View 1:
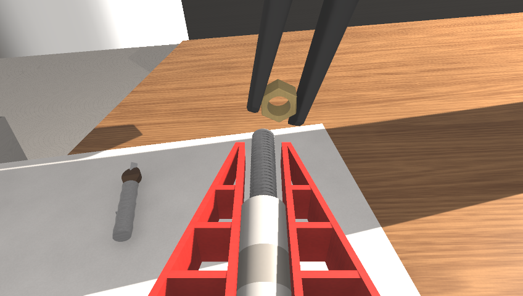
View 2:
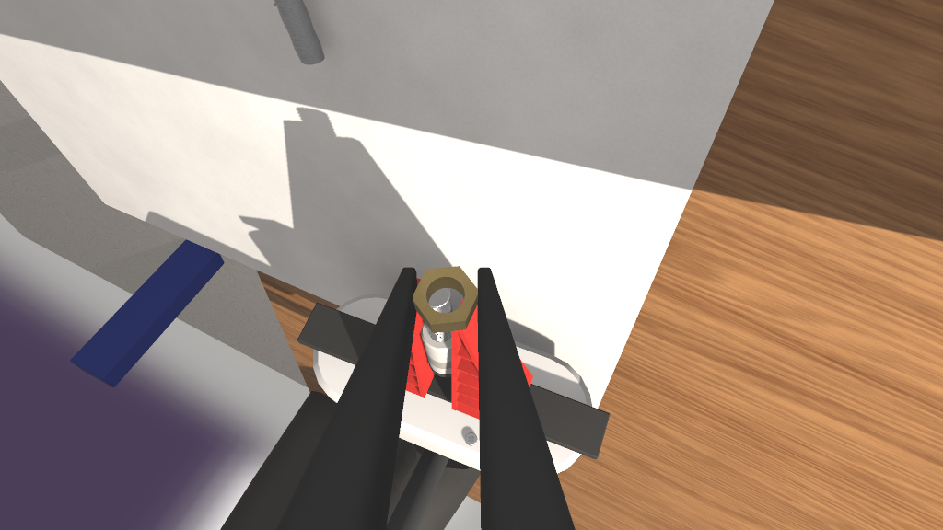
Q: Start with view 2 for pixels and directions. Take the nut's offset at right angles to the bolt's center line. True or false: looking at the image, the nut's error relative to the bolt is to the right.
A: True
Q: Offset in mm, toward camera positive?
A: 7.5 mm
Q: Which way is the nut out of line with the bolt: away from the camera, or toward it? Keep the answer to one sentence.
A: It is out of line toward the camera.
